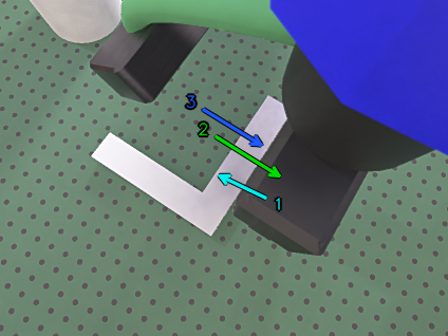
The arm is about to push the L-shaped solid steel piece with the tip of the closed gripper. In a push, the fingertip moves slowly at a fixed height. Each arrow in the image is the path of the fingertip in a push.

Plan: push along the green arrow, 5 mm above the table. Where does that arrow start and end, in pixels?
From (216, 137) to (278, 175)

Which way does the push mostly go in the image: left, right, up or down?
right

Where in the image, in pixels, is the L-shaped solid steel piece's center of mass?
(201, 169)

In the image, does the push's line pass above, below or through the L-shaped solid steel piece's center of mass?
Above it

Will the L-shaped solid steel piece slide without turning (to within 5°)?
No
